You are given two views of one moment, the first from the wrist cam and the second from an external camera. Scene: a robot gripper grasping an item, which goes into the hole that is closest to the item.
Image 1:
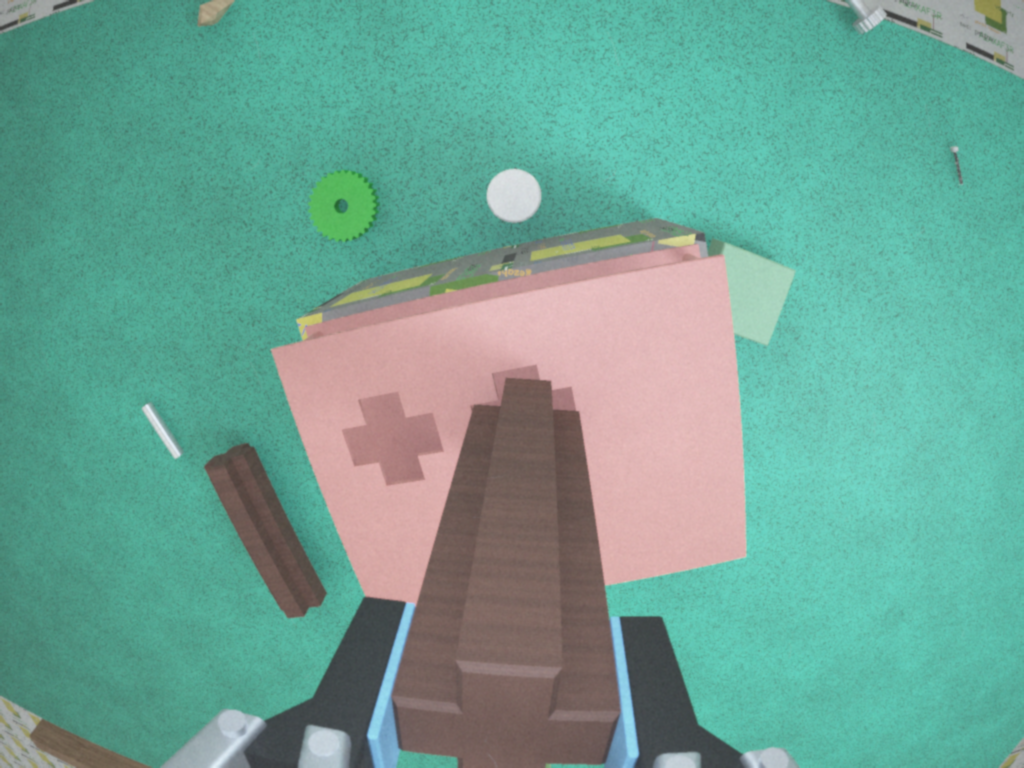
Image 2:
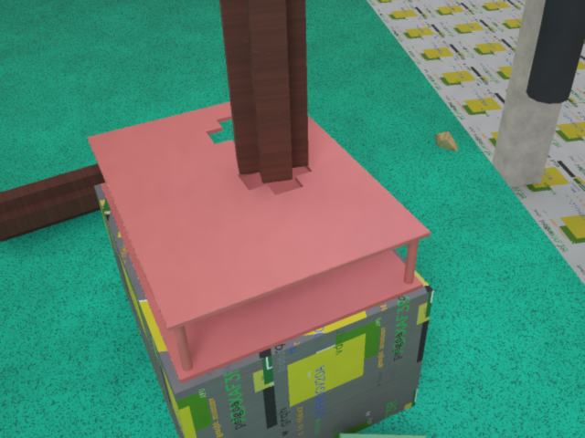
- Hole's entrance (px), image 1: [525, 416]
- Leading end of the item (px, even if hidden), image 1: [525, 426]
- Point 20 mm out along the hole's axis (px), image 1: [523, 439]
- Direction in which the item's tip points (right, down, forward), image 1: [0.05, -0.34, 0.94]
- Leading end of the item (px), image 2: [272, 163]
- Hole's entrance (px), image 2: [274, 172]
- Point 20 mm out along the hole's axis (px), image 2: [272, 142]
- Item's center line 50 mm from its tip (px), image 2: [266, 80]
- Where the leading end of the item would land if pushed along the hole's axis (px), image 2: [272, 173]
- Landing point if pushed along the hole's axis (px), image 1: [525, 419]
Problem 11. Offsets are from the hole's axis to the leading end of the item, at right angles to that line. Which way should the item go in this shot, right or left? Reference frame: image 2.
It should go right.
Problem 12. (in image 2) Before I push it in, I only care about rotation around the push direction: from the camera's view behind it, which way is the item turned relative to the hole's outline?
Clockwise
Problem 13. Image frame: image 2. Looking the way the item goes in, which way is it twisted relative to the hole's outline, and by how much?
Clockwise, 15°
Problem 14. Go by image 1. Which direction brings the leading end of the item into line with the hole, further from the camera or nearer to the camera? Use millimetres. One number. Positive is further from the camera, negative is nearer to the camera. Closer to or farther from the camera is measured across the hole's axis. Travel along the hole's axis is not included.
-1.2
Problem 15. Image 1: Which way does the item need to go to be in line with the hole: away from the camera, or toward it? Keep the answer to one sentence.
It needs to go toward the camera.
